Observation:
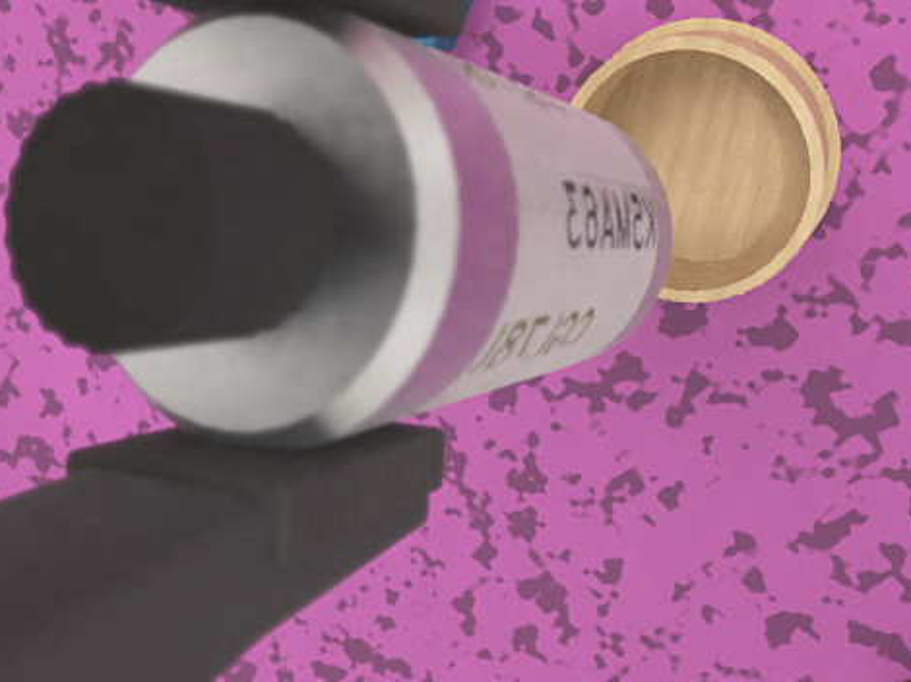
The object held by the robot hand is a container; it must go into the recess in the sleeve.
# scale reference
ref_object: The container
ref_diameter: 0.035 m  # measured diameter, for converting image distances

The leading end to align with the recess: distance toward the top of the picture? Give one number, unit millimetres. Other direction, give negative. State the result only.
3.1
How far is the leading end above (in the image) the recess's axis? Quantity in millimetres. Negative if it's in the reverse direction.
-3.1
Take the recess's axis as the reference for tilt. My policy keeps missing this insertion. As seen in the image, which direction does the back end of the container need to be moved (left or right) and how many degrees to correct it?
Right, 5 degrees
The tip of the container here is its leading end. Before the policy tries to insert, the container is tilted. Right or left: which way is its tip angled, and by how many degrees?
Right, 5 degrees
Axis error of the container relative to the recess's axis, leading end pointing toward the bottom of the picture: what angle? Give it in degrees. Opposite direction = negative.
15
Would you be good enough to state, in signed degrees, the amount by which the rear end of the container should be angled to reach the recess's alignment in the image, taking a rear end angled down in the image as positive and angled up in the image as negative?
+15°
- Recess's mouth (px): [684, 173]
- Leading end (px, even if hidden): [553, 235]
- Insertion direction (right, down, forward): [0.27, -0.23, 0.93]
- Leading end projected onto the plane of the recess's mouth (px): [610, 188]
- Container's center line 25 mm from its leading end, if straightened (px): [486, 291]
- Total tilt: 16°
